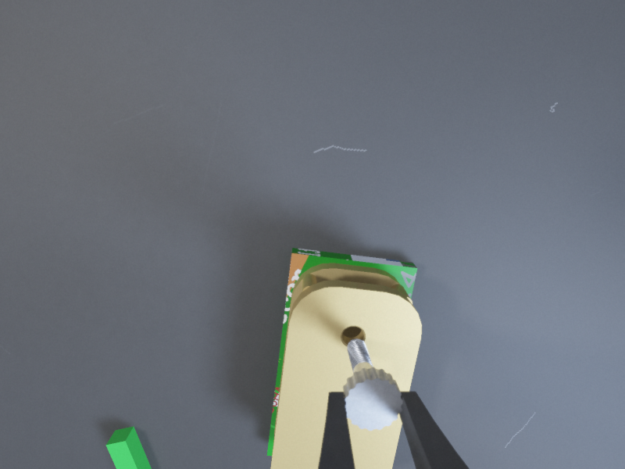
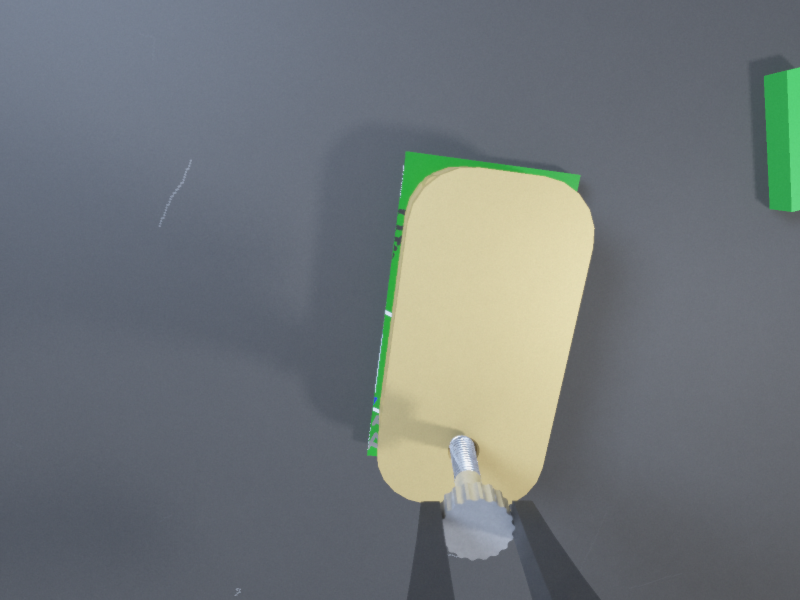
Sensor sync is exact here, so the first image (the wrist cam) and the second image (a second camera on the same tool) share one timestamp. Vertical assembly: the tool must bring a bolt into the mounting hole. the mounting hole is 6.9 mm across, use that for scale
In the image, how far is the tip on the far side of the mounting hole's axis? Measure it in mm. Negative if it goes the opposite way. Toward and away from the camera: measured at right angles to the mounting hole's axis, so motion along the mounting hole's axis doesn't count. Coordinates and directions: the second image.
-2.7
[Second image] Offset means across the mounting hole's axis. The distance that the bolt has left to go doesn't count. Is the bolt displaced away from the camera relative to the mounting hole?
No
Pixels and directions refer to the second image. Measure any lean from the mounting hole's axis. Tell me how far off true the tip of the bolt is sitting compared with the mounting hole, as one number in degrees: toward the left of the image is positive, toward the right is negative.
-2°
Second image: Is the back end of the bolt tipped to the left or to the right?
left
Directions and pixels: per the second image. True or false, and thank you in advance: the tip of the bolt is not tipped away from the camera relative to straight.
True
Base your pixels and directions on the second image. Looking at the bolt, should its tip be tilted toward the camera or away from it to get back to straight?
away
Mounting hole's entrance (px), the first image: (353, 336)
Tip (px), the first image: (356, 346)
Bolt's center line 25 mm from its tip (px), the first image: (371, 395)
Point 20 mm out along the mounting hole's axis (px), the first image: (361, 374)
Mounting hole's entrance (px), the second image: (463, 451)
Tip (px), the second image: (461, 445)
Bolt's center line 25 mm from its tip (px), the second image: (474, 517)
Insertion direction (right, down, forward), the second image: [-0.02, -0.26, 0.97]
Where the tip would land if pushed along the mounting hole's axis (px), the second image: (460, 441)
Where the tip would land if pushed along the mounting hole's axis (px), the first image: (355, 344)
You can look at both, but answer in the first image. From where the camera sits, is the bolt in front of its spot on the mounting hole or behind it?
behind
